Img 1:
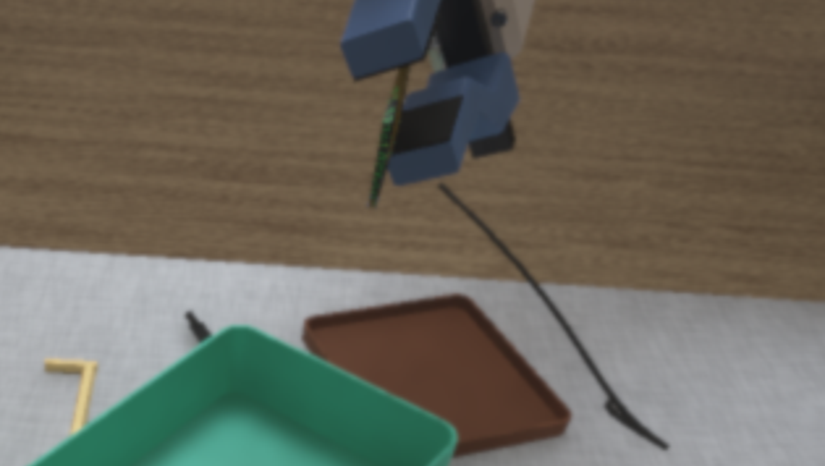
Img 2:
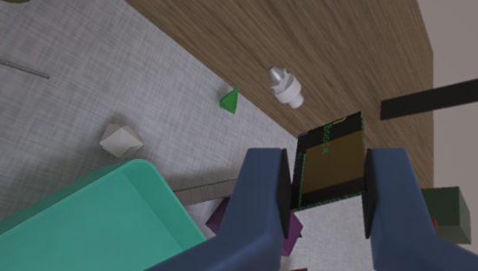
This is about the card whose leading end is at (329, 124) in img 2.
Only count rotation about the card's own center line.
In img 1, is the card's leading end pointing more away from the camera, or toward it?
toward
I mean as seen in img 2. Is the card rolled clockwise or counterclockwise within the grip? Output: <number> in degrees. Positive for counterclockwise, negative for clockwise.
28
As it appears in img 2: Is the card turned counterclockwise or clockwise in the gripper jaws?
counterclockwise
